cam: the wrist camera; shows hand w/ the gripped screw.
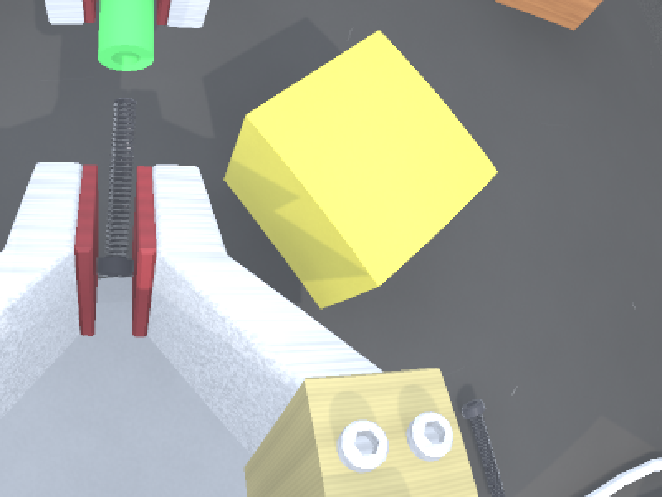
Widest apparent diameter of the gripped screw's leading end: 22 px
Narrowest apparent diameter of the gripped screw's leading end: 8 px
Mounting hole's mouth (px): (125, 58)
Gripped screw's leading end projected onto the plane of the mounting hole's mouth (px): (126, 57)
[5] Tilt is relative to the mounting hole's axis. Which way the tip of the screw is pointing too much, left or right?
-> It points too much to the right.
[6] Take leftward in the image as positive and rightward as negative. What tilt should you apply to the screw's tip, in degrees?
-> 2°
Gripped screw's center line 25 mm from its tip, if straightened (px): (122, 247)
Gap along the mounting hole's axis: 8.7 mm
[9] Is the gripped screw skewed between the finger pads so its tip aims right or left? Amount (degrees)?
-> Right, 2°
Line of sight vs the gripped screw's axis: 68°
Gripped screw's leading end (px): (125, 101)
